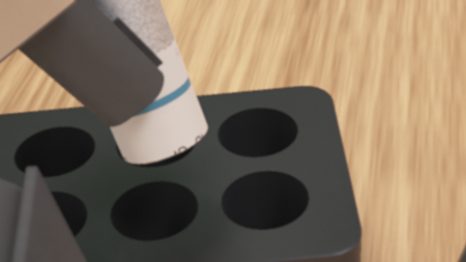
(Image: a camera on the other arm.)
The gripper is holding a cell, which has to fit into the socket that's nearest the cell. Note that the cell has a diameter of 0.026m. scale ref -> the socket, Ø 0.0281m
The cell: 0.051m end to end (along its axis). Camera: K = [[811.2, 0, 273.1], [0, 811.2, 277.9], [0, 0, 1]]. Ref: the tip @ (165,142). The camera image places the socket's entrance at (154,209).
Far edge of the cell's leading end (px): (164,127)
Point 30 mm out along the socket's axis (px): (137,133)
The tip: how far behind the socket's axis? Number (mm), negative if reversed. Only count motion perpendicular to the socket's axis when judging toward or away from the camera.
-3
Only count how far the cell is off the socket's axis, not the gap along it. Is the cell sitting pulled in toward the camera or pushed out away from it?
Pulled in toward the camera, 3 mm.
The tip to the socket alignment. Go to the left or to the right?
Left
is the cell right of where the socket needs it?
yes
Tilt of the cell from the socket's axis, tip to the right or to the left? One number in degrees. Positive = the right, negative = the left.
10
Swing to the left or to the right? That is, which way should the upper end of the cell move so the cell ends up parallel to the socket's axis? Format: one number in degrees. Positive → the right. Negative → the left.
10
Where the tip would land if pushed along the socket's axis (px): (179,211)
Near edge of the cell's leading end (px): (167,158)
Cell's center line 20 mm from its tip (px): (139,78)
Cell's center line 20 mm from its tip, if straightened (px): (154,83)
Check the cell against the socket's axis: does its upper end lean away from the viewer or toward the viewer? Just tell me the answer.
Away
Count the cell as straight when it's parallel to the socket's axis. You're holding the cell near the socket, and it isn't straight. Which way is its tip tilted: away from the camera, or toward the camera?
toward
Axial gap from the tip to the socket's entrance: 27 mm
